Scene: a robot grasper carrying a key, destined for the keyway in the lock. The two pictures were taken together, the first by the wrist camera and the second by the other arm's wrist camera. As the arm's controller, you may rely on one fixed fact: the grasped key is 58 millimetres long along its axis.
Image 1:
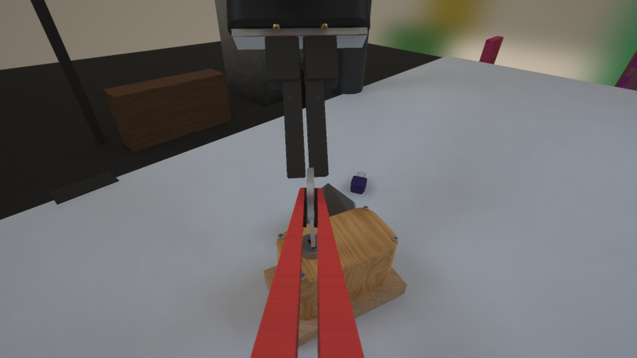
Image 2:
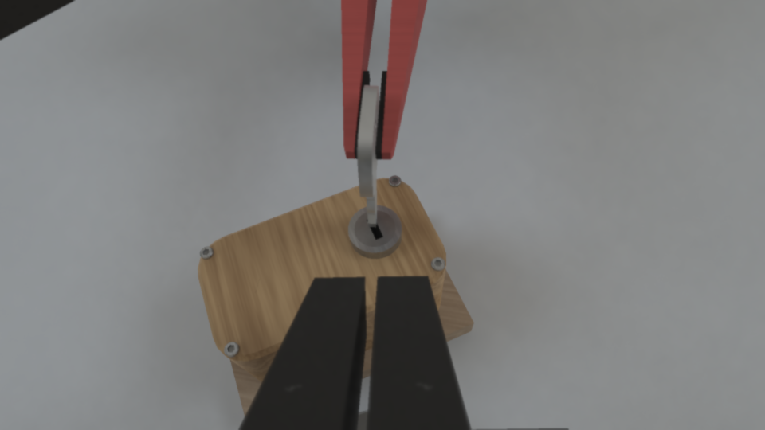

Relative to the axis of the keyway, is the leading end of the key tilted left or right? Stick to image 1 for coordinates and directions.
Right
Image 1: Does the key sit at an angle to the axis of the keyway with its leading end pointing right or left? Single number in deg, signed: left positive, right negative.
-2.8
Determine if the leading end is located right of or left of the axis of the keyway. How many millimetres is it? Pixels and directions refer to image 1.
Right, 1 mm
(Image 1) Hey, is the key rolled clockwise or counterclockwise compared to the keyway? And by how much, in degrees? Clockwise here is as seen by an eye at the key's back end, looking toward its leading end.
Clockwise, 26.3 degrees
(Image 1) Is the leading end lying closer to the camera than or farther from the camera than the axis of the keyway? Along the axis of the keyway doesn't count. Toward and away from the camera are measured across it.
Closer
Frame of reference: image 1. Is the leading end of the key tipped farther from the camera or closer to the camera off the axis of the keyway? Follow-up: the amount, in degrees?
Farther, 1.4 degrees
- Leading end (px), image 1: (313, 245)
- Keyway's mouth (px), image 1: (311, 243)
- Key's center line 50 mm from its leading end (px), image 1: (310, 186)
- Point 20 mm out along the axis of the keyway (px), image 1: (312, 222)
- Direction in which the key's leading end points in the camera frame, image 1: [0.01, 0.80, 0.60]
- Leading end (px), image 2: (372, 223)
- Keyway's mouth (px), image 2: (374, 228)
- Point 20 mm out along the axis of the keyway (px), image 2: (370, 198)
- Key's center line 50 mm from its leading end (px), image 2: (369, 130)
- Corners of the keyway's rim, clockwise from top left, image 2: (366, 219), (374, 216), (383, 236), (375, 240)
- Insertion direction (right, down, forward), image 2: [0.05, 0.49, 0.87]
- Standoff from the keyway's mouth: 0 mm
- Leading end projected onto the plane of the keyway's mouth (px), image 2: (372, 224)
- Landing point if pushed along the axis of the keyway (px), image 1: (313, 245)
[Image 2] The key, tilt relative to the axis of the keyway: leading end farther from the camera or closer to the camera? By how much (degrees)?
Closer, 0.7 degrees
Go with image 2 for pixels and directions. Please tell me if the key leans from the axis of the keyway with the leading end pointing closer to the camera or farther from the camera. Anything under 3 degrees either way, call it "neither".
neither
